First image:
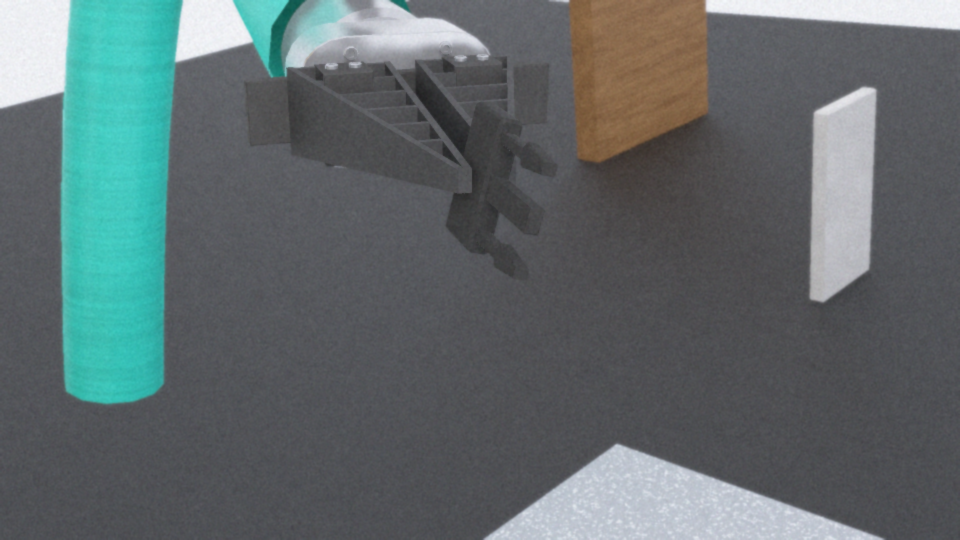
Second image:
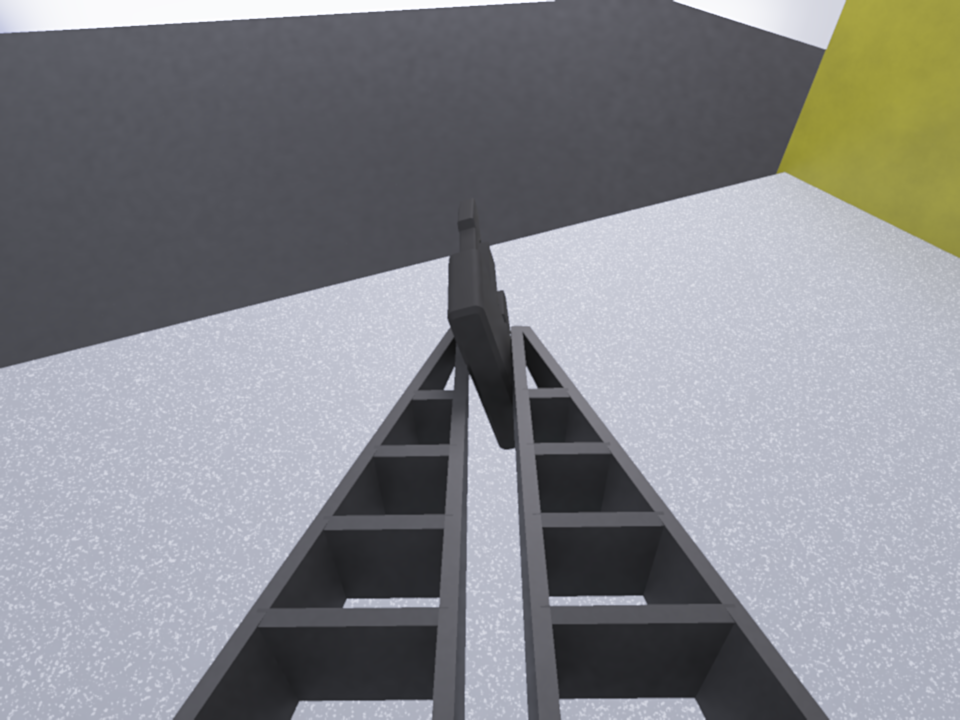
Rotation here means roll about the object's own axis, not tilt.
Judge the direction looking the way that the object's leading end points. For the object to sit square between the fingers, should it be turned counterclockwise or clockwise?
clockwise
